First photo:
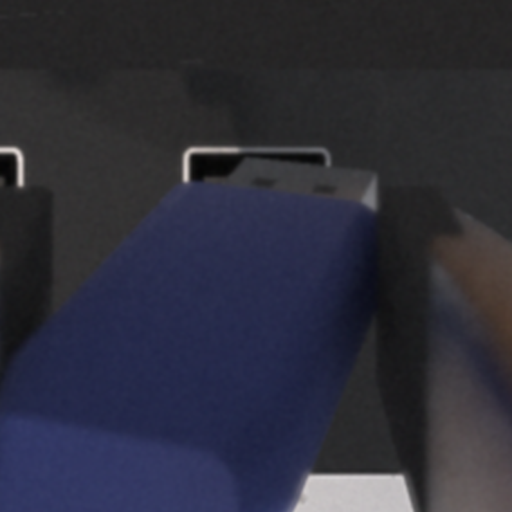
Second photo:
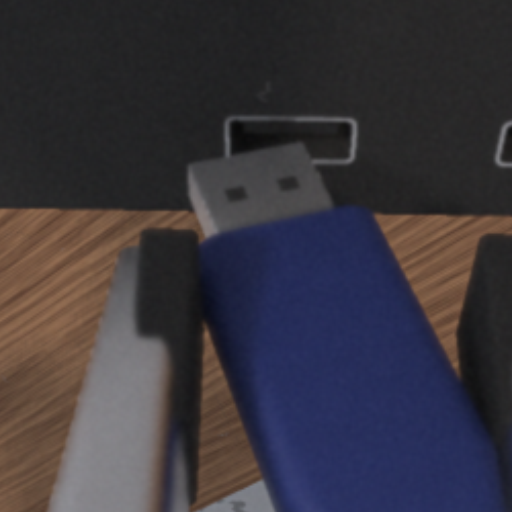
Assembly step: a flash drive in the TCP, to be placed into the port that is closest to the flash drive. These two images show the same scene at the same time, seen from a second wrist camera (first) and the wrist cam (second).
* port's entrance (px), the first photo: [256, 178]
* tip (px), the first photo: [309, 188]
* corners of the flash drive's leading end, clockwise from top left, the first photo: [244, 156], [377, 170], [376, 221], [244, 204]
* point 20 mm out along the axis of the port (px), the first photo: [265, 275]
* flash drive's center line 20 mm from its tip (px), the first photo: [246, 284]
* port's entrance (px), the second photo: [290, 140]
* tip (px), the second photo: [245, 168]
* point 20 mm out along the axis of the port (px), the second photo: [291, 283]
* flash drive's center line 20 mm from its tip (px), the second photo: [308, 310]
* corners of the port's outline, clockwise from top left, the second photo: [228, 118], [354, 121], [350, 160], [229, 158]
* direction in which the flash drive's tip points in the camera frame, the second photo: [-0.31, -0.77, 0.55]
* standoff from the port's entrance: 3.8 mm
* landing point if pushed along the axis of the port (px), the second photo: [246, 143]
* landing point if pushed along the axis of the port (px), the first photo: [306, 172]
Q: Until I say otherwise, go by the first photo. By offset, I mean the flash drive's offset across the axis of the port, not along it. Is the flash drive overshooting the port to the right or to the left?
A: right
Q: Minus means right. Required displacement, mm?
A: 4.6 mm
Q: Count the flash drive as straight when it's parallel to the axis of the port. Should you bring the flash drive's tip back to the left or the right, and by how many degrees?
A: The left, 18°
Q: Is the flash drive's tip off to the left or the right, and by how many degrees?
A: The right, 18°
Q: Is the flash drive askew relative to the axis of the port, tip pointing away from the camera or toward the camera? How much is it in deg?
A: 3° away
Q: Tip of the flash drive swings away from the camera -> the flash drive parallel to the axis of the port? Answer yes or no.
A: no
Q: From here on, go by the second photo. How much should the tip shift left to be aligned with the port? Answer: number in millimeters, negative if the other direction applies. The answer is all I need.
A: -4.6
